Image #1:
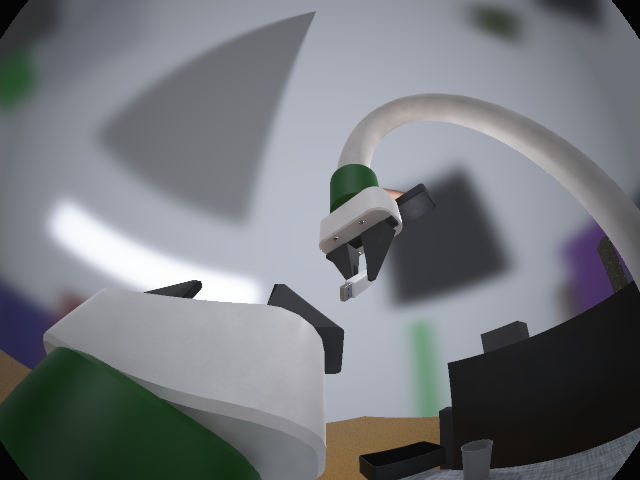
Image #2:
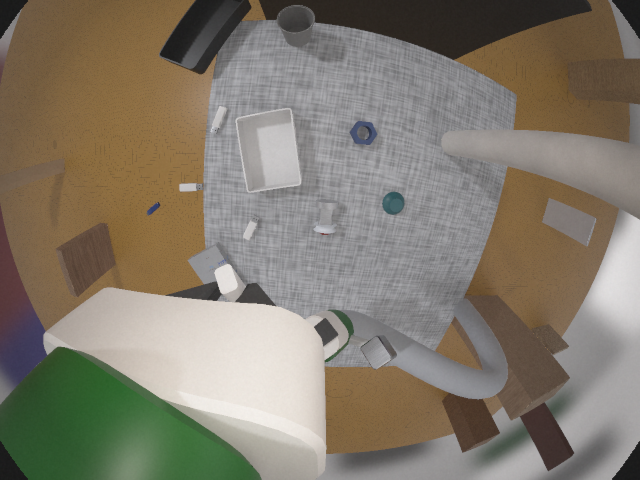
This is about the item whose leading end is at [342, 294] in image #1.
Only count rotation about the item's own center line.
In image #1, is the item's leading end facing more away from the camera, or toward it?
Toward
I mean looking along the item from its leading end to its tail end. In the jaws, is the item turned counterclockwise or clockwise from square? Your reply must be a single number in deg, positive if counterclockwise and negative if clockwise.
-28
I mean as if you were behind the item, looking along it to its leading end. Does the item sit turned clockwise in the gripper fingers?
No
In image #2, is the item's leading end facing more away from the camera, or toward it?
Away
